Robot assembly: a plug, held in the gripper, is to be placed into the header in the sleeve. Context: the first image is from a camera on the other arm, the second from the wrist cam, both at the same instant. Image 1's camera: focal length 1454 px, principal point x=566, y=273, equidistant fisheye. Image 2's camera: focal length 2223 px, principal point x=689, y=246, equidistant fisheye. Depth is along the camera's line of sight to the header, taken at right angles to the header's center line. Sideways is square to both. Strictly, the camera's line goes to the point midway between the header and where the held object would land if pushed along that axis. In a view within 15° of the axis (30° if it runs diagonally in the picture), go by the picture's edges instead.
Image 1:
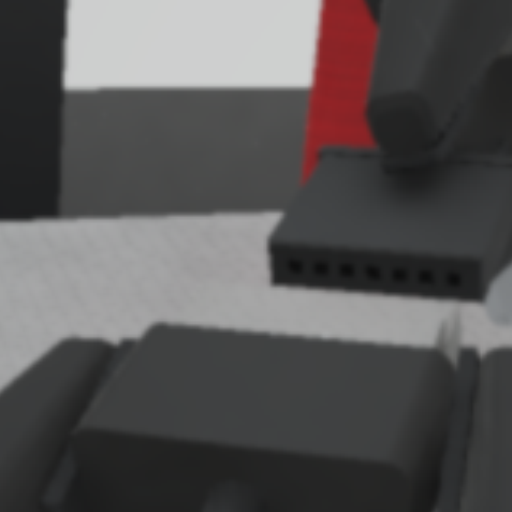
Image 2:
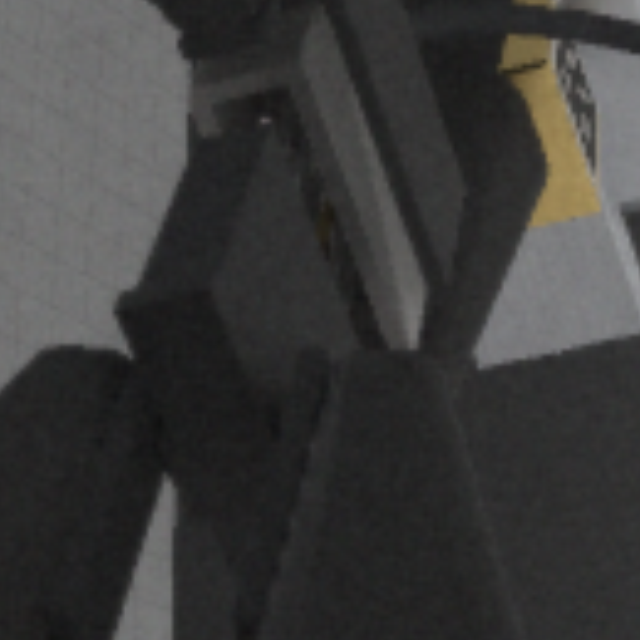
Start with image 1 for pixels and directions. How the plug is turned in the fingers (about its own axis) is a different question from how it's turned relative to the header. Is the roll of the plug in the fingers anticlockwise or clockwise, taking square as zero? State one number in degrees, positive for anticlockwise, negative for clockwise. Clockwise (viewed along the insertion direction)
+15
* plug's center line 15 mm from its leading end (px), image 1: x=411, y=199

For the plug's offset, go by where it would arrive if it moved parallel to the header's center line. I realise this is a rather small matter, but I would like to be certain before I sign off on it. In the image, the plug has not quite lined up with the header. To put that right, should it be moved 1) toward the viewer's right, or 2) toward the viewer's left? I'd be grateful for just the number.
2

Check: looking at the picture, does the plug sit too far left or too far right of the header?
Too far right
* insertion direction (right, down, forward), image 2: [-0.01, -0.50, 0.87]
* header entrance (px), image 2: x=301, y=232
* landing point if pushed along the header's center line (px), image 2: x=310, y=204
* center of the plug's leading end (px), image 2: x=291, y=271
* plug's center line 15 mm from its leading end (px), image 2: x=252, y=407
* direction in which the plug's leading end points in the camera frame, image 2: [-0.01, -0.50, 0.87]
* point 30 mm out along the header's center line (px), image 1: x=409, y=181
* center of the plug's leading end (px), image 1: x=373, y=272
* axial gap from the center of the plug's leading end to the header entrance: 8.5 mm
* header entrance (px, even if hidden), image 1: x=329, y=331
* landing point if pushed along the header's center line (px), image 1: x=348, y=321
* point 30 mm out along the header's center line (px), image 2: x=224, y=505

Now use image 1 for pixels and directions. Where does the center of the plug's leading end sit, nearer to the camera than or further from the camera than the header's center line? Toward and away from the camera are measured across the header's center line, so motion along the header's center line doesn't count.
nearer

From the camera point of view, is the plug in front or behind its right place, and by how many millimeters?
In front, 1.9 mm

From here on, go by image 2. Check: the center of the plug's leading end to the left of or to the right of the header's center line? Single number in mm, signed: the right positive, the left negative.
0.0
